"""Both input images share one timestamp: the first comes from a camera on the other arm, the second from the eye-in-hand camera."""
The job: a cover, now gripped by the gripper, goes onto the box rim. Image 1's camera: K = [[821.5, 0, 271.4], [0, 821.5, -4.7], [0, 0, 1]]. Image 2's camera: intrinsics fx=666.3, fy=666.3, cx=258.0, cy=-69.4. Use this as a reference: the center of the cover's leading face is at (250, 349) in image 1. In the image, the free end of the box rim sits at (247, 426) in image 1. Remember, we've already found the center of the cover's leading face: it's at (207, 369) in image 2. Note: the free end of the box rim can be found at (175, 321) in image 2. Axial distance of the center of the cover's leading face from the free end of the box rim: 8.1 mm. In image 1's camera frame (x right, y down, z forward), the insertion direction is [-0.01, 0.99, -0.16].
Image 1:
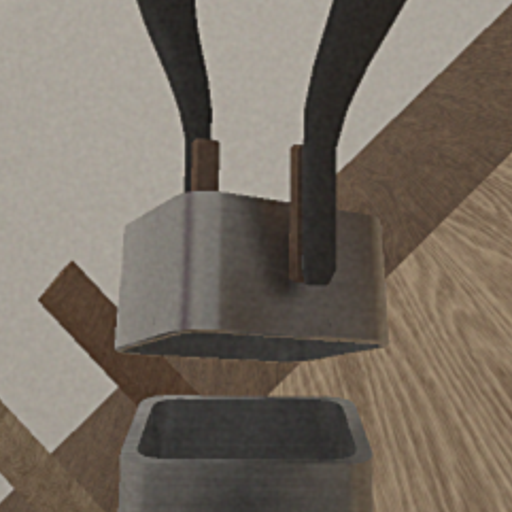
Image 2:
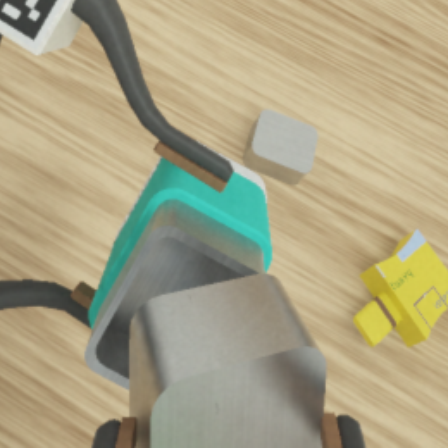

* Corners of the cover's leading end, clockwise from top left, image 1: (103, 353), (185, 329), (404, 344), (299, 363)
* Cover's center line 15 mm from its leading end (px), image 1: (251, 245)
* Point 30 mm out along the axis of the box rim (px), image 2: (158, 442)
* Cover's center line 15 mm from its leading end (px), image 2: (234, 442)
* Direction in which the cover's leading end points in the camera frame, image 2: [-0.35, -0.17, 0.92]
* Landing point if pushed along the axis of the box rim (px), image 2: (209, 341)
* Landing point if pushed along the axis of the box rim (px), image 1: (249, 407)
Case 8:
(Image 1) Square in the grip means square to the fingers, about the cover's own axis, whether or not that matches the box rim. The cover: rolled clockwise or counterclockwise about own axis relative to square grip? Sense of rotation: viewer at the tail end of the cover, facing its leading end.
Clockwise
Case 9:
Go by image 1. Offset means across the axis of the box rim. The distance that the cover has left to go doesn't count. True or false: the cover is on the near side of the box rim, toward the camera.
False
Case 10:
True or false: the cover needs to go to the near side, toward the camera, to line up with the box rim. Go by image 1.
True
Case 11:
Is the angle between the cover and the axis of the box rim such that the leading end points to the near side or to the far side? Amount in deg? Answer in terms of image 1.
Near side, 20.7°
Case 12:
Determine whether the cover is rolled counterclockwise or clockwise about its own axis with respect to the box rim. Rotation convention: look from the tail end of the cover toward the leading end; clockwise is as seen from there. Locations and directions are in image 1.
Counterclockwise
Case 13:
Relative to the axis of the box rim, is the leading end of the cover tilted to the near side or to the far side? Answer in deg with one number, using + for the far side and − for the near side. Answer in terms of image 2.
-8.0
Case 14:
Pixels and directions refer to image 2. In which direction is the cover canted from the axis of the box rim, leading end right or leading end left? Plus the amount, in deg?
Left, 19.2°
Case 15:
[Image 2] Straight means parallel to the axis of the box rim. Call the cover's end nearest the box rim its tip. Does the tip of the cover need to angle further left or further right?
Further right
